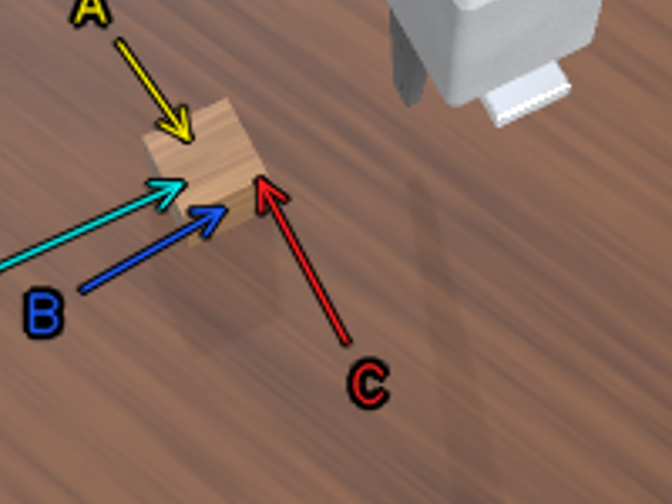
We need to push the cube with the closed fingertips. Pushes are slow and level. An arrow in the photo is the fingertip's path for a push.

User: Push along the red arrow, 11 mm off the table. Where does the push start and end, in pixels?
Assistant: From (346, 342) to (260, 181)

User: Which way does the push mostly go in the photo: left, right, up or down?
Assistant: up

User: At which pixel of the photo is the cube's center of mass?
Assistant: (207, 173)

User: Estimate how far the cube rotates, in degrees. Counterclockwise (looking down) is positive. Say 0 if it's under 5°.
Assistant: 20
